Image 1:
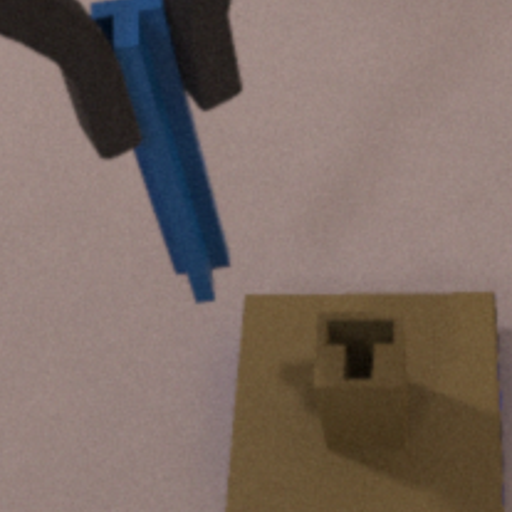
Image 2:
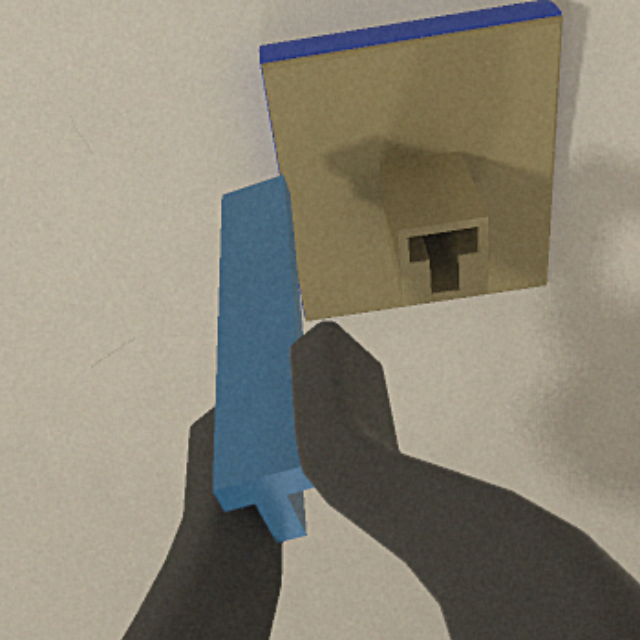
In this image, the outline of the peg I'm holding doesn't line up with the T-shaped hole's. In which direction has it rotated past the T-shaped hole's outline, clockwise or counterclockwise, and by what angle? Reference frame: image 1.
Counterclockwise, 10°.
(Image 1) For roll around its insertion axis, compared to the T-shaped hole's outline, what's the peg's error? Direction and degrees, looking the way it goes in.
Counterclockwise 10°
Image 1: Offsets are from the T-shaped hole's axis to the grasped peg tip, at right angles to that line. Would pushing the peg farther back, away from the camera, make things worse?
Yes
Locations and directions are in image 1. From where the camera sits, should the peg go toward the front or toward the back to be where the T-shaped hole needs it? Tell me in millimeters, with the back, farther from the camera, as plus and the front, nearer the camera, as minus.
-23.1 mm
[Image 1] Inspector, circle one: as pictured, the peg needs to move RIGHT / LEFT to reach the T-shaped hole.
Right
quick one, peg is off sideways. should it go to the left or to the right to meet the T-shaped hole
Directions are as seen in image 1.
to the right
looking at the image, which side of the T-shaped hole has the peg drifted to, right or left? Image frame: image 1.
left
